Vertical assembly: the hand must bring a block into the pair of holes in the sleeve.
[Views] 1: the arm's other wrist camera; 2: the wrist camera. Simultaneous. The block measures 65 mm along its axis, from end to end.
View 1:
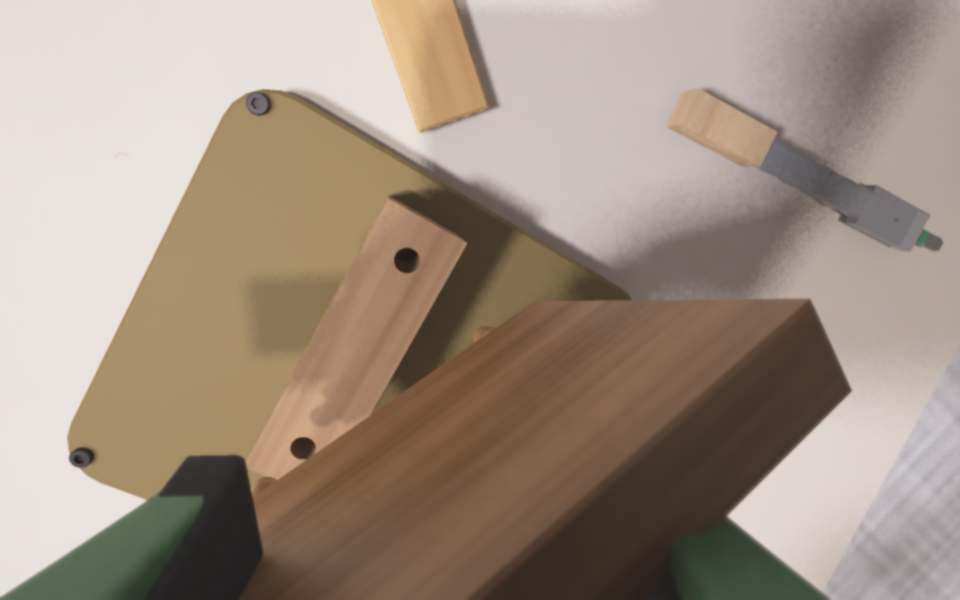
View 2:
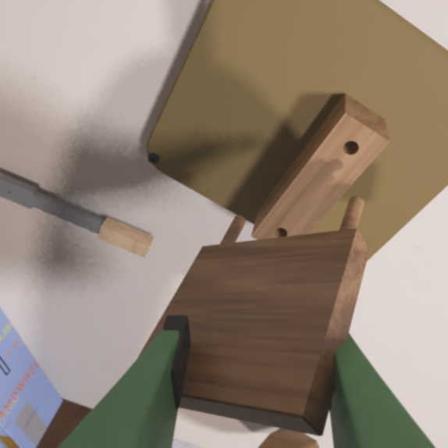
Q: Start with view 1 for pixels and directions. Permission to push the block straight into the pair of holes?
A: Not yet. Swing the block's rear end 10 degrees to the left and 14 degrees further from the camera, pivoting on its leading end. Roll it 31 degrees anticlockwise, as seen from its rear end. Move the block 6.2 mm to the left and 3.2 mm nearer to the camera. Then slide it straight in.
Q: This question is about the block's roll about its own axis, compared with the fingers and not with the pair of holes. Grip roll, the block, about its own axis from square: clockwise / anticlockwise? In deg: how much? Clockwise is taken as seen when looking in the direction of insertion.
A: anticlockwise, 31 degrees
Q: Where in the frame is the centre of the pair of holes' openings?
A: (353, 356)
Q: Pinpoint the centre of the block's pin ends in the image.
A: (382, 407)
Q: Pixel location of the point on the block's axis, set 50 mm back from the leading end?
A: (489, 507)
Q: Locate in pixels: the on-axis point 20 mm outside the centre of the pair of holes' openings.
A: (346, 394)
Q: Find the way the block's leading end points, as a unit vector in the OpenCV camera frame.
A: [-0.36, 0.01, 0.93]
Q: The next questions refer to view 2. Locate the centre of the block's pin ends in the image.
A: (293, 210)
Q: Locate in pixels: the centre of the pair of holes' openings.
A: (313, 193)
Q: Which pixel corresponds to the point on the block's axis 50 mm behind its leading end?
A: (233, 348)
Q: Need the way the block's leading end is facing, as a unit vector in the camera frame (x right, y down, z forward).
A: [0.34, -0.70, 0.62]
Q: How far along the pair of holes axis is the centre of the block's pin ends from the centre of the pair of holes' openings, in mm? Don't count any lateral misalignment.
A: 17.3 mm
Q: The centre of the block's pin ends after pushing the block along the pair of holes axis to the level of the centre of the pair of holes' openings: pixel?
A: (297, 183)
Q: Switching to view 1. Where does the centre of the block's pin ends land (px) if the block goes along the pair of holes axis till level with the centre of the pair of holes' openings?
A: (383, 373)
